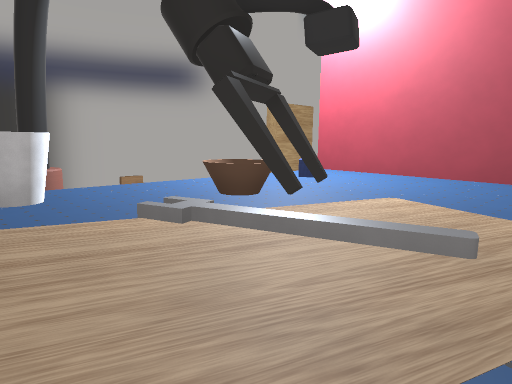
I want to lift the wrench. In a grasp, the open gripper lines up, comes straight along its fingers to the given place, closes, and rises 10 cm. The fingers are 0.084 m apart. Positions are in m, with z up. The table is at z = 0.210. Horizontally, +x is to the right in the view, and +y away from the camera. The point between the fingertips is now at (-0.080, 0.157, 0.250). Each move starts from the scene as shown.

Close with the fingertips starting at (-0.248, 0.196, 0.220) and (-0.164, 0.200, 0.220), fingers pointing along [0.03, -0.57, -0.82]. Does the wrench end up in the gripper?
No

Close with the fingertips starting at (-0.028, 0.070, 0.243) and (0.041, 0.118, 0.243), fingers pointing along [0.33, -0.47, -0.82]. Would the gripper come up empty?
Yes

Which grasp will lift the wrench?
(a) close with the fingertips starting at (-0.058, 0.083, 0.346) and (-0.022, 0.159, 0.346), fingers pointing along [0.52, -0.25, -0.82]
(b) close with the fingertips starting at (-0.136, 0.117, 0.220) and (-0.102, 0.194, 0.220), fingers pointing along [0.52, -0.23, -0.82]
(b)

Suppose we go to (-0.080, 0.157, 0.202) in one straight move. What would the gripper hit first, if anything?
The table

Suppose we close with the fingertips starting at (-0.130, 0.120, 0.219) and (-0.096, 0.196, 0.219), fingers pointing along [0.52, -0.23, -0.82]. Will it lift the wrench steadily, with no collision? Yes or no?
Yes

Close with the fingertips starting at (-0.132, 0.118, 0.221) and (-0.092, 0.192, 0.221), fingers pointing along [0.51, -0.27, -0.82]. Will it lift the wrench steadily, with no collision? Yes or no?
Yes

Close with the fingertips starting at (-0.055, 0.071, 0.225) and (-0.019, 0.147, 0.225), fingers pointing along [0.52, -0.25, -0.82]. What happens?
It swings in the fingers, since they grip too far from its center of mass.

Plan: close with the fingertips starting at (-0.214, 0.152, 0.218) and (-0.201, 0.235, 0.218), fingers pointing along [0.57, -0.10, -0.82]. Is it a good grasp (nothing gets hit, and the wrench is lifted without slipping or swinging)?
No

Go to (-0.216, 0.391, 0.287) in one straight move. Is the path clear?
Yes

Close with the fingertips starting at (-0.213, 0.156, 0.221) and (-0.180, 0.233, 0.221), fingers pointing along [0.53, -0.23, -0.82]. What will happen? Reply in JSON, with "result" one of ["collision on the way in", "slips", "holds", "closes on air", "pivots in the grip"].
{"result": "pivots in the grip"}

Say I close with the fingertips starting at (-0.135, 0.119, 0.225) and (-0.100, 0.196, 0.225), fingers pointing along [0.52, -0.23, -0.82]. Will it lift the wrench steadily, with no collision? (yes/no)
yes

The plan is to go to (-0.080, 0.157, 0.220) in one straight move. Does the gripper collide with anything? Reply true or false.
false

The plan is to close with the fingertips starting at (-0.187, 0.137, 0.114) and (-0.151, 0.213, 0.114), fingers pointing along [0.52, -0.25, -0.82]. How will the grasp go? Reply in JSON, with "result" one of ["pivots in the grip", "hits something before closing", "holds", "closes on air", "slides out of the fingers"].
{"result": "hits something before closing"}
